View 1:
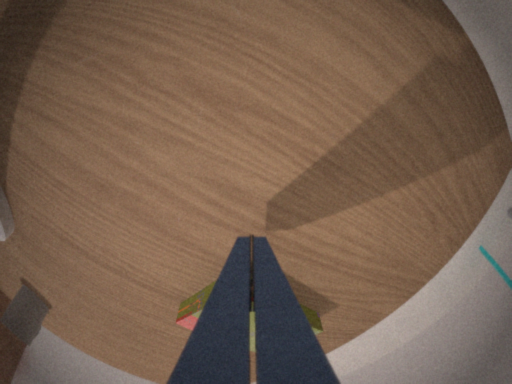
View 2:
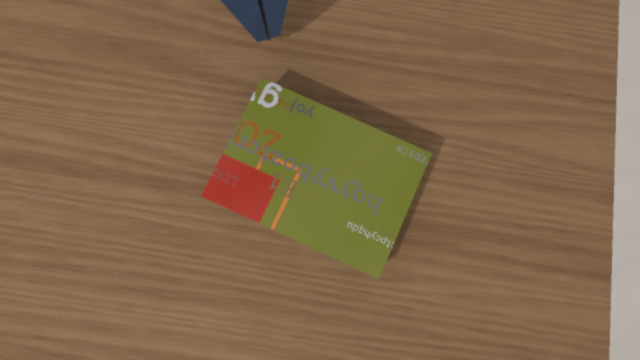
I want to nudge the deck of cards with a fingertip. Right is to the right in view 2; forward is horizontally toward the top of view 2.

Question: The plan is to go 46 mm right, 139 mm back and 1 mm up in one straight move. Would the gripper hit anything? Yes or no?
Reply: Yes
